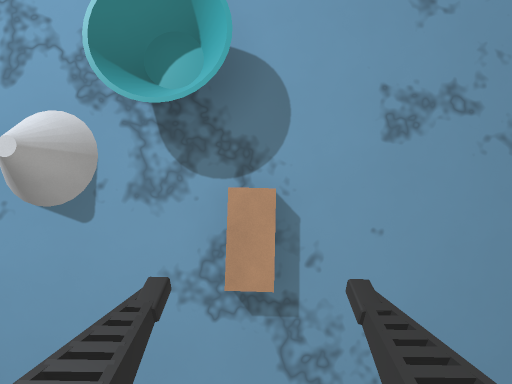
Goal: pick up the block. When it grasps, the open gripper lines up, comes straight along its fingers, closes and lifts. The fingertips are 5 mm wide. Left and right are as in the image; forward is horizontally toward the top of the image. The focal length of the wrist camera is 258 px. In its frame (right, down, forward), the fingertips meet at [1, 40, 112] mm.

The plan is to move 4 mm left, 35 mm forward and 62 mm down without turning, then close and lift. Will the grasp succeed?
No.
